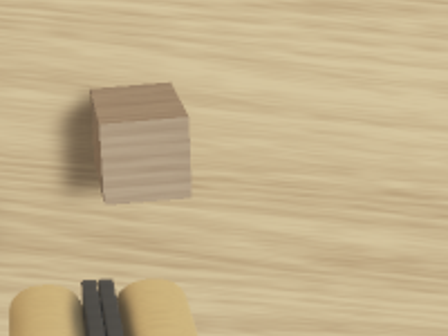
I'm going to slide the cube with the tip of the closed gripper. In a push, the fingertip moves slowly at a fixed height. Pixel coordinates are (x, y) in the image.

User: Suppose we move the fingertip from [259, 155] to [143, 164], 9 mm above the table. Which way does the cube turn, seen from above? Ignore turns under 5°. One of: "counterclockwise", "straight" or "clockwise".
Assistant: clockwise
